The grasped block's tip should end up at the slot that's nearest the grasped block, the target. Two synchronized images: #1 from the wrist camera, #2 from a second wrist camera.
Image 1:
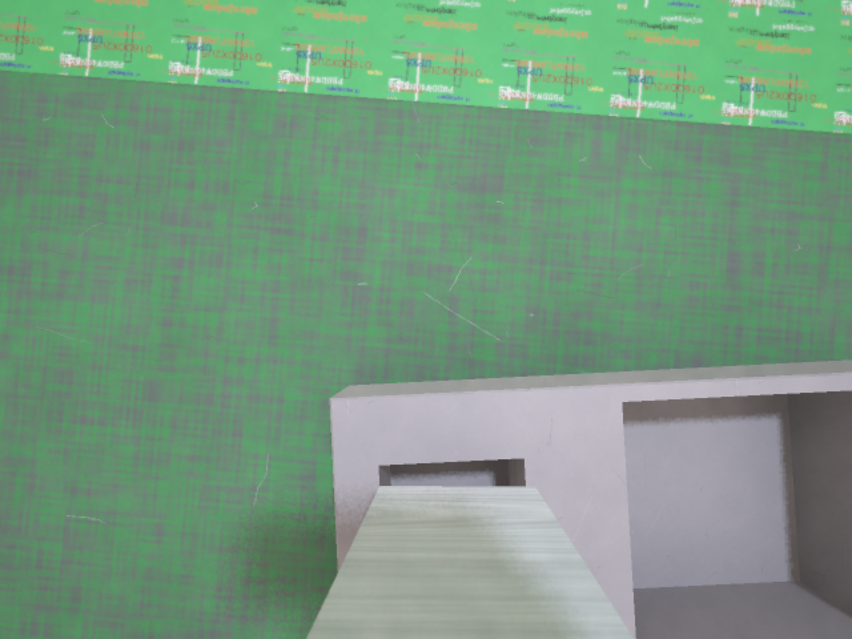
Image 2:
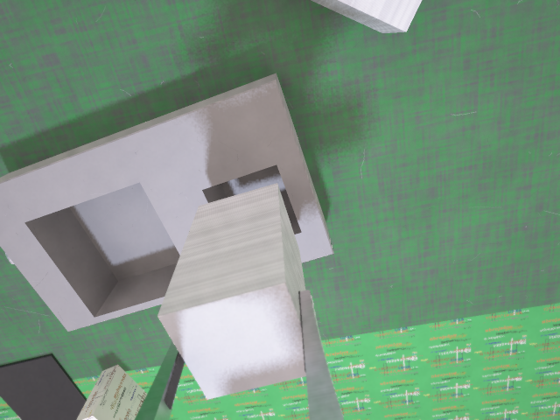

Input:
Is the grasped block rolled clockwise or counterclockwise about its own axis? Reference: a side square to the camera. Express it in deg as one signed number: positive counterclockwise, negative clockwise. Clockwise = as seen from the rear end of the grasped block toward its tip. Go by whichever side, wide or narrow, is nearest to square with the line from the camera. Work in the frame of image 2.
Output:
22

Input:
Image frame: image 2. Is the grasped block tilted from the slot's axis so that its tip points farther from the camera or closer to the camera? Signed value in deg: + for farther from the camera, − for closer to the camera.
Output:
-1

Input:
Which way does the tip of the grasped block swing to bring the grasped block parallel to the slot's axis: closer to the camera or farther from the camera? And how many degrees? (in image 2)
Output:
1 degree farther

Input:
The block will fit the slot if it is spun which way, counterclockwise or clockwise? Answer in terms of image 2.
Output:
counterclockwise

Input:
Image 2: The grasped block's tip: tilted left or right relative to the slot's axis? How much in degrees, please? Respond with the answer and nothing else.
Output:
2 degrees left

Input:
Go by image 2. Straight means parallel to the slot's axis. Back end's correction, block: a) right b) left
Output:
b
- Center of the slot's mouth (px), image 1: [455, 535]
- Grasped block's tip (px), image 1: [457, 565]
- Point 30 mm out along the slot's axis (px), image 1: [459, 574]
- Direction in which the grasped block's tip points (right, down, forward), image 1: [0.04, 0.05, 1.00]
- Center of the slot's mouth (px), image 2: [253, 211]
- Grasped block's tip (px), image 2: [251, 228]
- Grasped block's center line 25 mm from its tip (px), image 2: [249, 252]
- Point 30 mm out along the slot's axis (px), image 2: [249, 234]
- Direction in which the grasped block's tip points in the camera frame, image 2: [-0.04, -0.45, 0.89]
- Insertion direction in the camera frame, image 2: [0.00, -0.43, 0.90]
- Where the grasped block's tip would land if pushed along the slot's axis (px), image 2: [253, 211]
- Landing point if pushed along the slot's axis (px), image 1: [454, 535]
